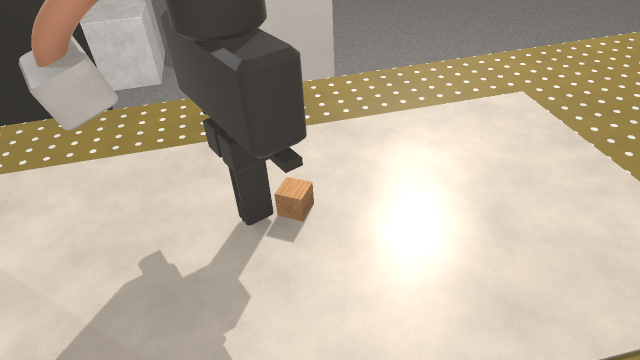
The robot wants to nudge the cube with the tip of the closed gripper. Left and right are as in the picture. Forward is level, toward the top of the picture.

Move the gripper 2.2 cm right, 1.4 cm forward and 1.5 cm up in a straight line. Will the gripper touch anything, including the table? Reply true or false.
true
